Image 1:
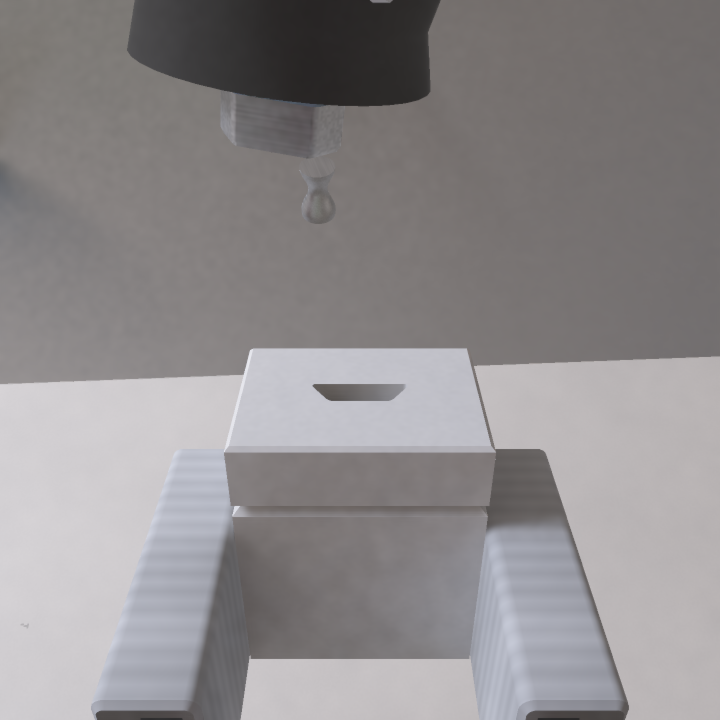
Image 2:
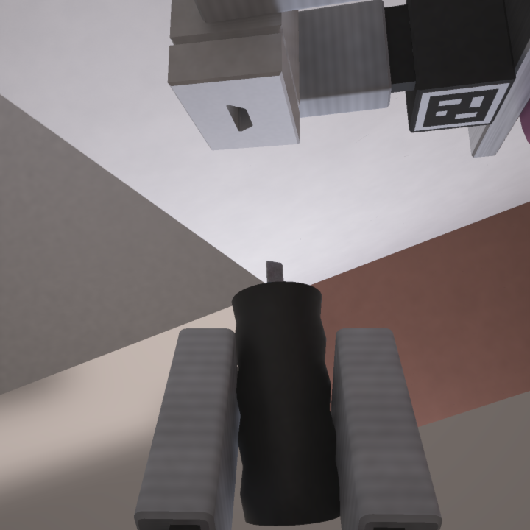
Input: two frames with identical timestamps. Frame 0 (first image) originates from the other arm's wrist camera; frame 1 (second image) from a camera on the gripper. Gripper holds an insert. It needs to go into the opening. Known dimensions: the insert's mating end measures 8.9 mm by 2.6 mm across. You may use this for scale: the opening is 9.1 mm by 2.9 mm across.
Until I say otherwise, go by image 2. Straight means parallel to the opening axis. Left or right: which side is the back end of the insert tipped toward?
Right
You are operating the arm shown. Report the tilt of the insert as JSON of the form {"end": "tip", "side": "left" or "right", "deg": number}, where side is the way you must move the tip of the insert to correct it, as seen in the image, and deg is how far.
{"end": "tip", "side": "right", "deg": 4}
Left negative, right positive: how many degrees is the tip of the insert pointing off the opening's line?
-4°
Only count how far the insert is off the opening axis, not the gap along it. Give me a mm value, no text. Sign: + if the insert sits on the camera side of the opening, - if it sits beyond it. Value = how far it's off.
-5
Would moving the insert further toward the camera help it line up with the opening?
Yes
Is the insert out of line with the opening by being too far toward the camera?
No
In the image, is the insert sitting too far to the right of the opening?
Yes
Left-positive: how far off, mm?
-6 mm
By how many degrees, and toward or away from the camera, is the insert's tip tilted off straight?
8 degrees, away from the camera.
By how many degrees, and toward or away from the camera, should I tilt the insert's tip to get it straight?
8 degrees, toward the camera.
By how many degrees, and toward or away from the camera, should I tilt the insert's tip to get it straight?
8 degrees, toward the camera.
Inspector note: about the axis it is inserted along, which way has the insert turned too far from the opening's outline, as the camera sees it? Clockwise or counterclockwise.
clockwise
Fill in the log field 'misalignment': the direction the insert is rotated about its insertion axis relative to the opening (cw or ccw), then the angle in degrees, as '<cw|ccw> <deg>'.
cw 8
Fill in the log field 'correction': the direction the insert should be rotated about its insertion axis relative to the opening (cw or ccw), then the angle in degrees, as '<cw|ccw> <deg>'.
ccw 8
